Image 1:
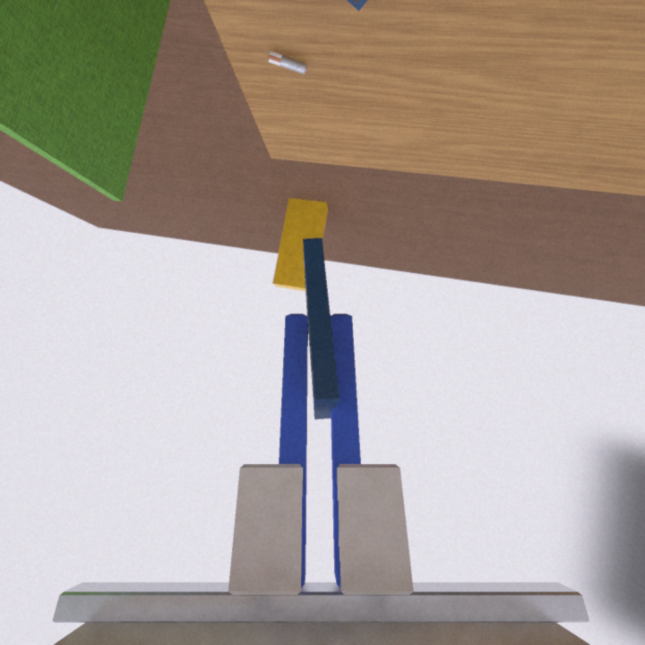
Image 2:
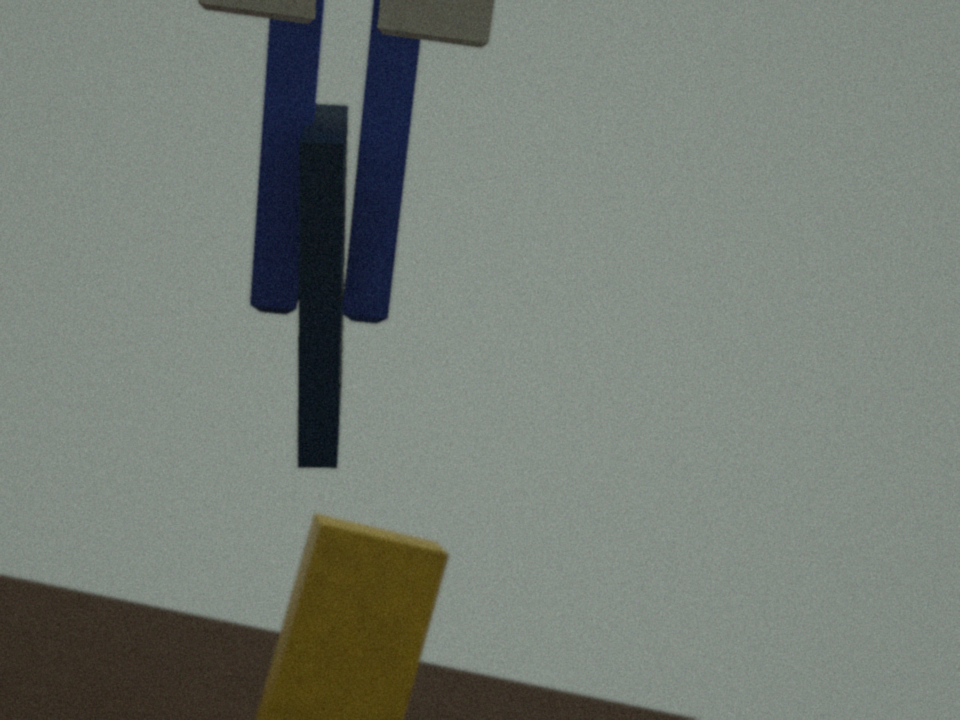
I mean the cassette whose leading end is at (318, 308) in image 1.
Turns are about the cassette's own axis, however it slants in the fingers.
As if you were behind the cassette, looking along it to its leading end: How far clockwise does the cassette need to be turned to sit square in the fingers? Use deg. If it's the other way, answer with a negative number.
-4
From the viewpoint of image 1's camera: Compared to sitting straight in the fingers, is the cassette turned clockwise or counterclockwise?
Counterclockwise
